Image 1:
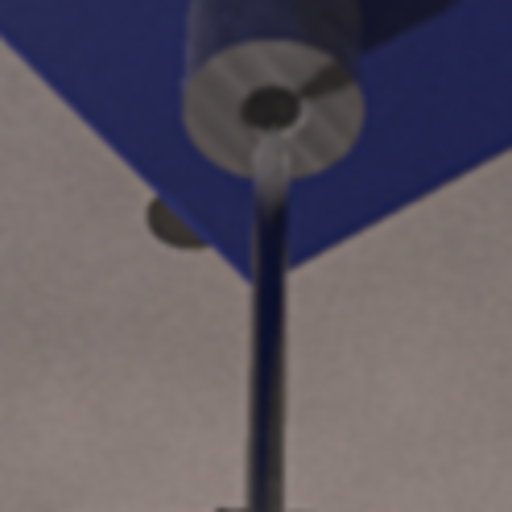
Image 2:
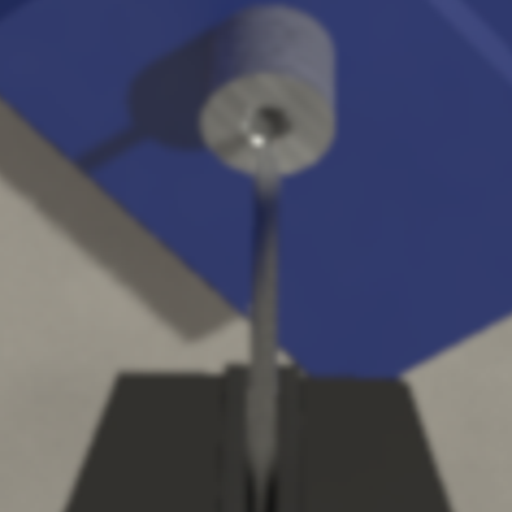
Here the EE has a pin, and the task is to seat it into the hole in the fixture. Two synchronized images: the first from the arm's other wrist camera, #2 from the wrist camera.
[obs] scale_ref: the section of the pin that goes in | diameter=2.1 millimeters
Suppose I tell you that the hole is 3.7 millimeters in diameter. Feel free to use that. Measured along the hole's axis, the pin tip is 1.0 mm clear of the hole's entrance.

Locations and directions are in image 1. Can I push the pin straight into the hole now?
Yes. It's lined up and straight, so push it straight in.
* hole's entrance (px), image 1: [273, 111]
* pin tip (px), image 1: [272, 122]
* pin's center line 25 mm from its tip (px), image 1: [266, 445]
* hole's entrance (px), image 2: [268, 125]
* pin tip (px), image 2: [268, 133]
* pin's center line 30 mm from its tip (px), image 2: [261, 436]
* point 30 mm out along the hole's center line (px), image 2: [261, 425]
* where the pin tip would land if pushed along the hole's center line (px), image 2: [268, 125]
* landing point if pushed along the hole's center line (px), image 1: [273, 111]
